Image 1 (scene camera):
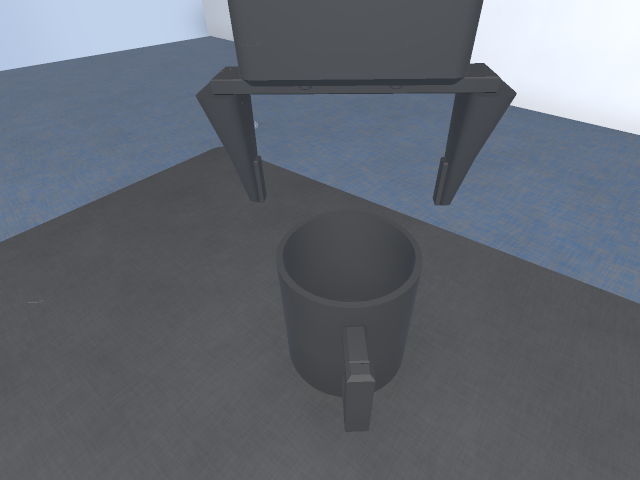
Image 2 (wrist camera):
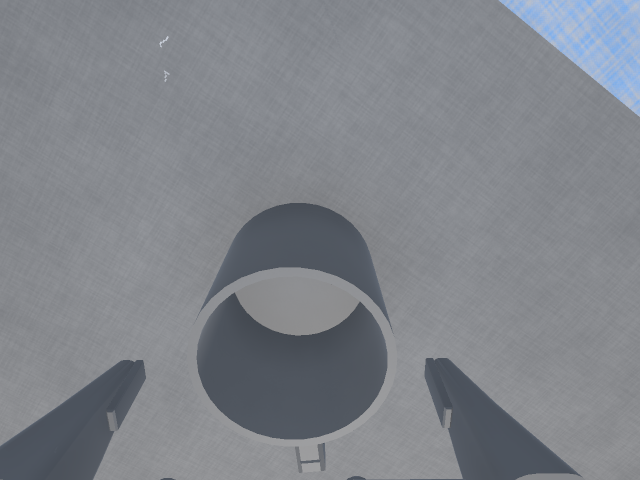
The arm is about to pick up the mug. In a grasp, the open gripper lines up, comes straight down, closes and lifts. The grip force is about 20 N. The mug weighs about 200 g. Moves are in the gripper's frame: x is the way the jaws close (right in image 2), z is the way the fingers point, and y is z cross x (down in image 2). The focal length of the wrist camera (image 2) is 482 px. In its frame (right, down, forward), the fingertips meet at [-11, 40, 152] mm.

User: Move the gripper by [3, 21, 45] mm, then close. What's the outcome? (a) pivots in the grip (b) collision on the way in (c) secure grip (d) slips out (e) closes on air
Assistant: c

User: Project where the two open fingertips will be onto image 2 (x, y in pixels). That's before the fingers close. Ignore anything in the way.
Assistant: [195, 346] and [405, 345]
